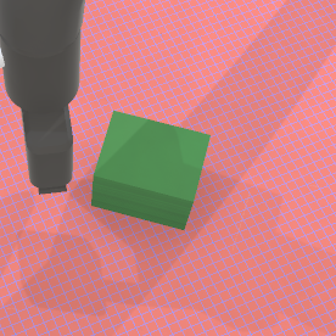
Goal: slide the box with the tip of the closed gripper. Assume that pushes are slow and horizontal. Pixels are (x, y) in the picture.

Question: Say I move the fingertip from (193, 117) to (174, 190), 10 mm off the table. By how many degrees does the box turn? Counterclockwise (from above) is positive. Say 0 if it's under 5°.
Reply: -54
